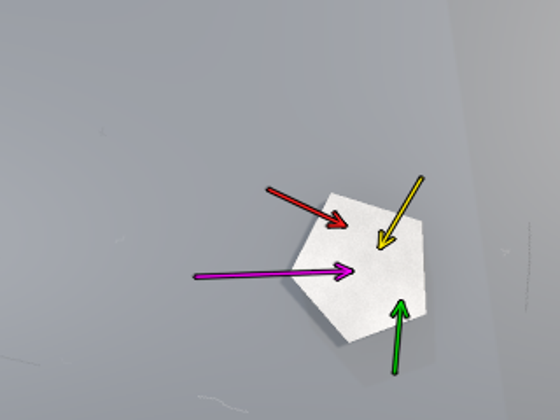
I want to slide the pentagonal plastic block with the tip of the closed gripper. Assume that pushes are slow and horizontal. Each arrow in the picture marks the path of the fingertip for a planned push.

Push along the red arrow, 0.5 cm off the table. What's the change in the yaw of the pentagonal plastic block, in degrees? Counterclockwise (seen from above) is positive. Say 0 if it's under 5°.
-18
